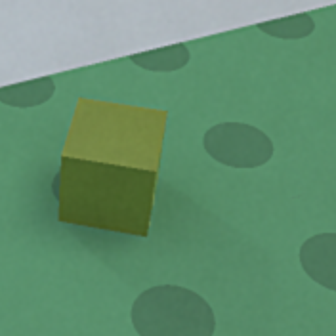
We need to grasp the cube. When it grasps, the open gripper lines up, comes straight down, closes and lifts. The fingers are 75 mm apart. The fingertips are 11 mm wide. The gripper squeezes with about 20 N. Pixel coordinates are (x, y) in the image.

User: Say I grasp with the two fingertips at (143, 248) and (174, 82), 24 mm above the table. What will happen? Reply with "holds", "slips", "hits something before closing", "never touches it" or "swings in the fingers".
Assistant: holds
